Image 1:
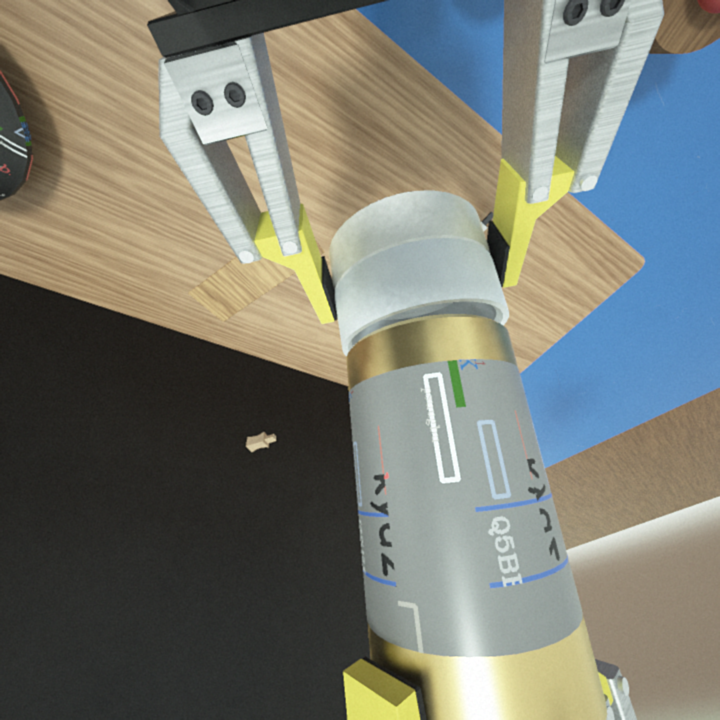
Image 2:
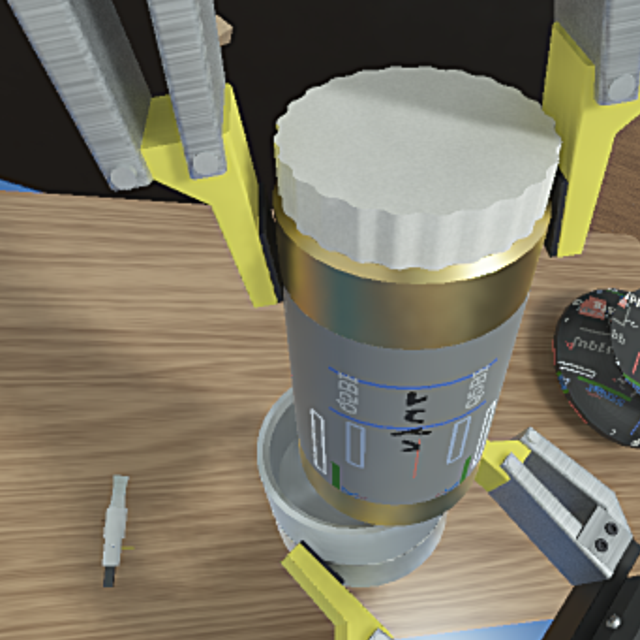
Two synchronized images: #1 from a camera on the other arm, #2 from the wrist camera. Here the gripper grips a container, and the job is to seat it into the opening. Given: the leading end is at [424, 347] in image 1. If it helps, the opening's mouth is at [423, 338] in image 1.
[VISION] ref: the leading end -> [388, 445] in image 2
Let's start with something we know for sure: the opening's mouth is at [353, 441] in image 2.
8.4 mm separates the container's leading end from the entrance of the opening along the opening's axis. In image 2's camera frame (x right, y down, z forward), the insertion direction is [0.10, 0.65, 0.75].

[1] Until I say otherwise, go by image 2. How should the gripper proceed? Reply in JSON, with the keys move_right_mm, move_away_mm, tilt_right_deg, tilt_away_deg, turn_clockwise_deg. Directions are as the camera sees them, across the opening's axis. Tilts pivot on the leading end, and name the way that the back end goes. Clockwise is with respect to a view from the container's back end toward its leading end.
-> {"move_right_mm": -11.6, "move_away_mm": 7.9, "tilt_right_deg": -4, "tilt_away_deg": -1, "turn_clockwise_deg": 0}
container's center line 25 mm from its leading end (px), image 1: [435, 414]
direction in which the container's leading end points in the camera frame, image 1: [-0.10, -0.94, 0.34]
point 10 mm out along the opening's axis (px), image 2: [351, 425]
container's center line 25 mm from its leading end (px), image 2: [392, 399]
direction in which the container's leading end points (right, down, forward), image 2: [0.03, 0.67, 0.74]
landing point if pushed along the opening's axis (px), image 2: [388, 459]
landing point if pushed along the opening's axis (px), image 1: [419, 326]
